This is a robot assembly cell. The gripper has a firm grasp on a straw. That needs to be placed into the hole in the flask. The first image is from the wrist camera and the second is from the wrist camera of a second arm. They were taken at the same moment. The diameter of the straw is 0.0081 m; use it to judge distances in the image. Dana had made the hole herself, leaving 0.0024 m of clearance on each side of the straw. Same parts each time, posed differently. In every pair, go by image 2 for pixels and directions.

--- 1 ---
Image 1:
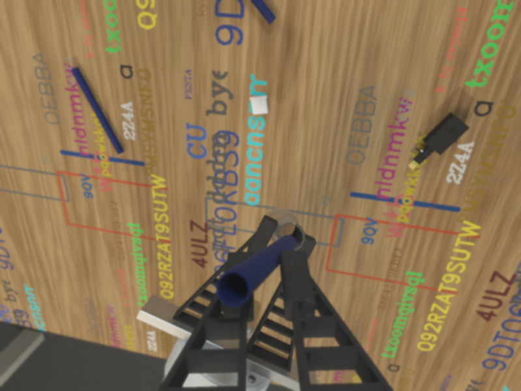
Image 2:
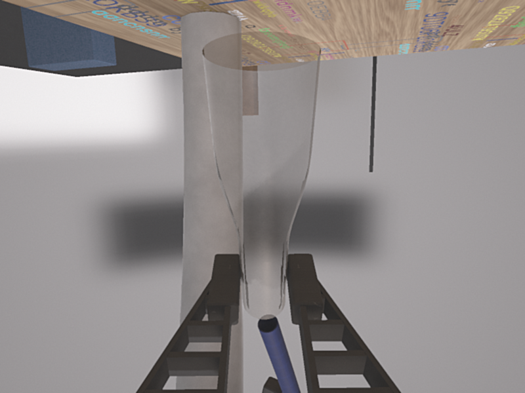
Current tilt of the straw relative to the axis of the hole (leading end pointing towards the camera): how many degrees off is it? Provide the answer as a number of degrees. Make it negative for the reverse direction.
-4

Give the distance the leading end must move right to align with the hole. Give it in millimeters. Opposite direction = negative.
-1

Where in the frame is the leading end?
(267, 323)

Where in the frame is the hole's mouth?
(264, 300)

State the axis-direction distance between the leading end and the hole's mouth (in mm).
11

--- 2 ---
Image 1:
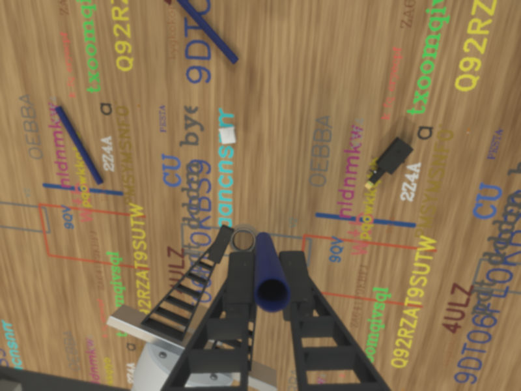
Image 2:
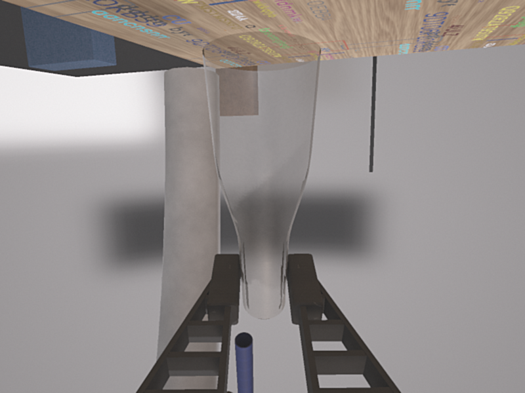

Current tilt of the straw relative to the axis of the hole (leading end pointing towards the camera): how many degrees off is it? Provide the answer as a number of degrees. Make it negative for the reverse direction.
-6

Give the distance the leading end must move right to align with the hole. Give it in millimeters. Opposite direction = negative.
9

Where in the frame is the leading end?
(243, 340)

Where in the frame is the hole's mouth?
(264, 300)

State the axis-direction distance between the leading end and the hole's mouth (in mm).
36
